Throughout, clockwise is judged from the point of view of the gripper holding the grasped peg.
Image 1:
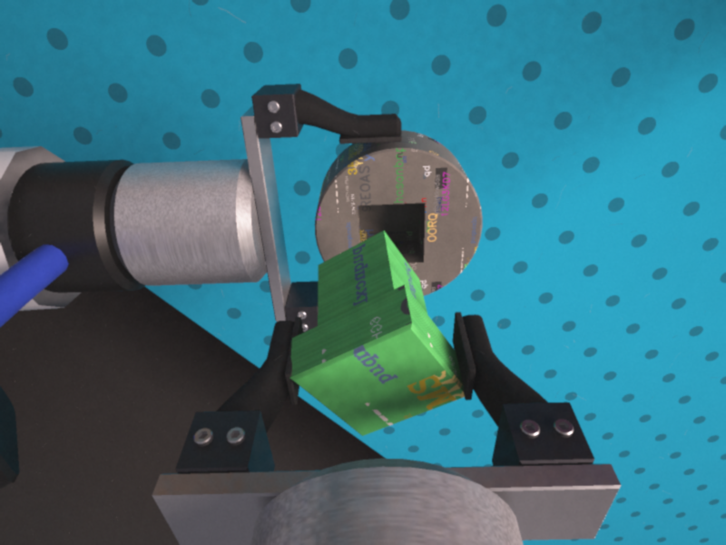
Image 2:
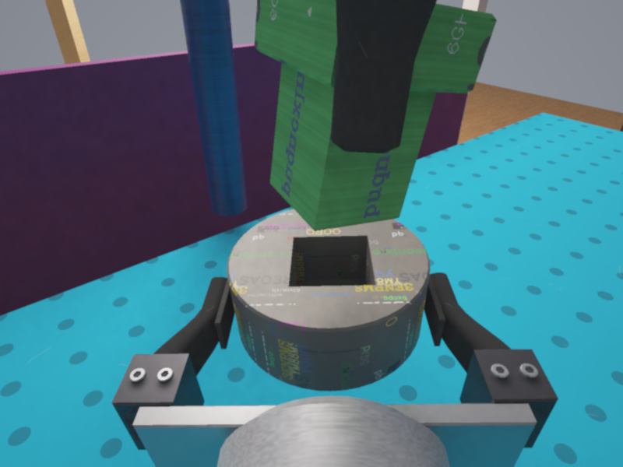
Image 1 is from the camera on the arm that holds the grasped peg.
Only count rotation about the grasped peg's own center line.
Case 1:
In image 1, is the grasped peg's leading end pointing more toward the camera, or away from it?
away

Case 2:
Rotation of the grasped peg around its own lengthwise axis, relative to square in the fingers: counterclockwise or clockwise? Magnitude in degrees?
counterclockwise, 29°
